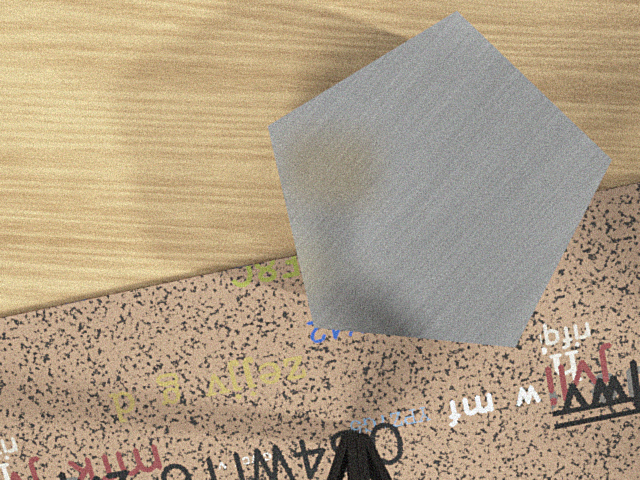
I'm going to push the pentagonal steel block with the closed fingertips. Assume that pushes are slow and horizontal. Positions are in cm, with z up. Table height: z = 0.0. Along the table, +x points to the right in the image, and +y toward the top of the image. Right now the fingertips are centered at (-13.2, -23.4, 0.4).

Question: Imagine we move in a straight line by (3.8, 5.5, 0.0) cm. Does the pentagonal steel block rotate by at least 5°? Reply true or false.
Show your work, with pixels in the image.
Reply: The push goes from (354, 443) to (485, 271).
In the image, it goes mostly up.
The center of mass is at (420, 195). Projected to the push's height, it's at (413, 194).
The push's line passes right of the center of mass.
Pushing up, right of the center of mass, turns it counterclockwise.
Answer: true
